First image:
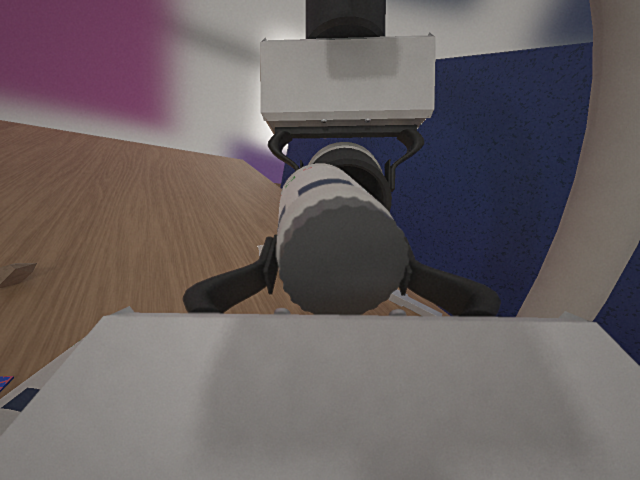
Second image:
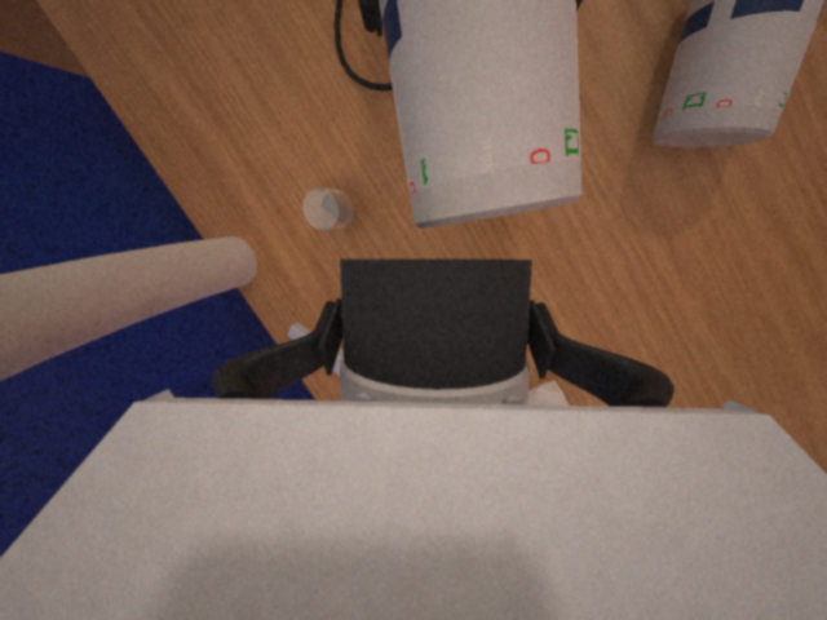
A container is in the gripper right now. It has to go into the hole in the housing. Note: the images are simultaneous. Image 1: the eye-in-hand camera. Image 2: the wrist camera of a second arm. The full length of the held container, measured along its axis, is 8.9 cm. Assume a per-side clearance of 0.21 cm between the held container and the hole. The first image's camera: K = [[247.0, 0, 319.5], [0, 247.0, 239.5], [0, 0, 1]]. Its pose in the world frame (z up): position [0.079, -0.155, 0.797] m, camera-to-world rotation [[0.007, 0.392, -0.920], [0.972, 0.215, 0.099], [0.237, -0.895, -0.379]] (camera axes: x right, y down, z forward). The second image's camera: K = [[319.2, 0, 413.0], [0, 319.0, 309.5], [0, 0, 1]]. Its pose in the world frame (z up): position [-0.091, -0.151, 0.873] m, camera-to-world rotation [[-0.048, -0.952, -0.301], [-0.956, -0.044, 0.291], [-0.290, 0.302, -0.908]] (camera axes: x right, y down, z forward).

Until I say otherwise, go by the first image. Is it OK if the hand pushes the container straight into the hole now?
Not yet. Tilt the container's rear end 9.4° left and 5.2° to the far side, pivoting on its leading end. Move the container 20 mm right and 9 mm to the far side. Then guide it straight in.
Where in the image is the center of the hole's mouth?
(345, 204)
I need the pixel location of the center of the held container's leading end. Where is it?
(318, 202)
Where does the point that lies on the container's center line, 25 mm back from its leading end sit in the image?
(323, 214)
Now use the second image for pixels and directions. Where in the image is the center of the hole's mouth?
(434, 259)
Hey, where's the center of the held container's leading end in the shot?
(493, 216)
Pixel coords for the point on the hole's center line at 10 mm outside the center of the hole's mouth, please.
(434, 232)
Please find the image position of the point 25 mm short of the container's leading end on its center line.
(485, 139)
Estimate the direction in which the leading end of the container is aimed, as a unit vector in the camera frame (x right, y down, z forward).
[0.16, 0.96, 0.25]
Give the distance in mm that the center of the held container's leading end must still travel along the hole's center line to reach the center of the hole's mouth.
15 mm
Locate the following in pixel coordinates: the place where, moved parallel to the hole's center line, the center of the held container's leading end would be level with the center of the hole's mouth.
(491, 259)
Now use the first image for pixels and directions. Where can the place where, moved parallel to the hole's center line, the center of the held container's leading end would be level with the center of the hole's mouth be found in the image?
(319, 195)
